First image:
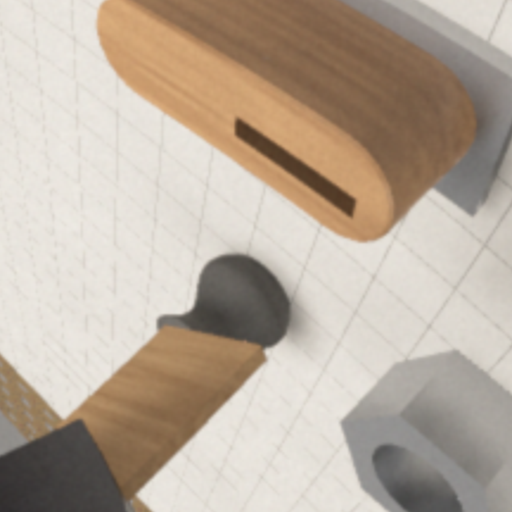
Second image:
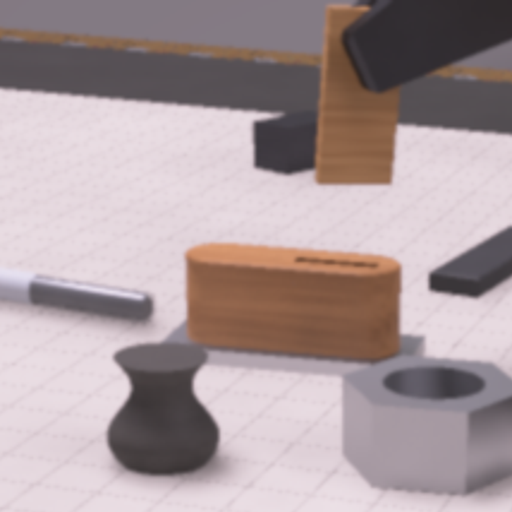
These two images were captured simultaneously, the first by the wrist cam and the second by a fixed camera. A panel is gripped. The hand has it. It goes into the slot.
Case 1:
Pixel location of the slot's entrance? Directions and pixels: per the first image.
(293, 165)
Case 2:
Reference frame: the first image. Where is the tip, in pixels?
(214, 340)
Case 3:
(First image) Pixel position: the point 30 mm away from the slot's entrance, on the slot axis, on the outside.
(150, 286)
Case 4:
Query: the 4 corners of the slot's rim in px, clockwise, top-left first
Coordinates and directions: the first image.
(235, 115), (357, 199), (352, 219), (234, 135)
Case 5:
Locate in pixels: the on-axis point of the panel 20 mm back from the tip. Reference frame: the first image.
(118, 434)
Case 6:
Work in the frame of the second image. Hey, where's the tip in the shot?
(353, 183)
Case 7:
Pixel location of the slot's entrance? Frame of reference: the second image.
(336, 262)
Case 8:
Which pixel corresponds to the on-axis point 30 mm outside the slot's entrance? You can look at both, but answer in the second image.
(337, 151)
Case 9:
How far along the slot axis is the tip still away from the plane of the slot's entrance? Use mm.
24.5 mm
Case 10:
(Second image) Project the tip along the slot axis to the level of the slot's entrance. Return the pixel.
(353, 276)
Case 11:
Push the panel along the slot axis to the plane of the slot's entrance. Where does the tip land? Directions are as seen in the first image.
(320, 242)
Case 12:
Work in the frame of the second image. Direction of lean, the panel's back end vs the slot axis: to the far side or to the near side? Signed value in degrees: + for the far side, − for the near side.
1
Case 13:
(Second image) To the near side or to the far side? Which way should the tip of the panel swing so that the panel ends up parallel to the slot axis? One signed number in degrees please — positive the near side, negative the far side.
-1
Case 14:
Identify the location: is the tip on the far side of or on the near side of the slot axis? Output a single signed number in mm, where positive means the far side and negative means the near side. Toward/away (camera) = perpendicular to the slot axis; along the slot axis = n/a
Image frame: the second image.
-13.2
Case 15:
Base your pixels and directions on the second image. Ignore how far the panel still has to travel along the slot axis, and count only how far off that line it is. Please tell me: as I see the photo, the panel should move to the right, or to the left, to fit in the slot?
To the left
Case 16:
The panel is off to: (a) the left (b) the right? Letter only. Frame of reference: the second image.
b
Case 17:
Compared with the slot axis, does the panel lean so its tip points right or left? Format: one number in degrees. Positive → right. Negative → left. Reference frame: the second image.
-4
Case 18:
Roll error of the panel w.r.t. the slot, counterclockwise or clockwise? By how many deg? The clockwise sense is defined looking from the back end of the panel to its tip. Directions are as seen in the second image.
Counterclockwise, 37°
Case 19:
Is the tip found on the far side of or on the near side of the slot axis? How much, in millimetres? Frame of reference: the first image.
Far side, 8.1 mm
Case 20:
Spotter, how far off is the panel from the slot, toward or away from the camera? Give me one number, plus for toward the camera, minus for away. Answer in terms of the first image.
-8.1 mm
